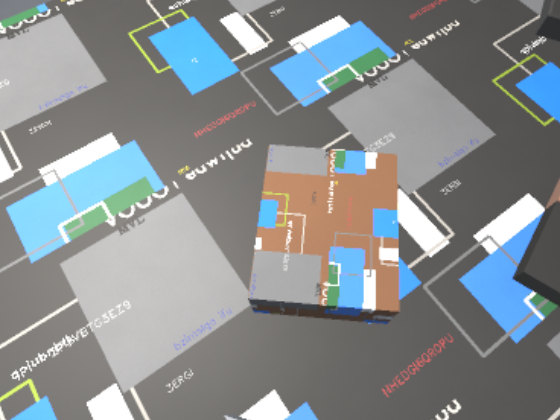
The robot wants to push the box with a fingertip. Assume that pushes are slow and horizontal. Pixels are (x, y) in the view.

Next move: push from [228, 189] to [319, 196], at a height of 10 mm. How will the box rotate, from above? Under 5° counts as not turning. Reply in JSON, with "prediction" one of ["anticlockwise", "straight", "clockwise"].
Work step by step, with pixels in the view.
In the view, it goes mostly right.
The center of mass is at [326, 232].
The push's line passes above the center of mass.
Pushing right, above the center of mass, turns it clockwise.
Answer: {"prediction": "clockwise"}
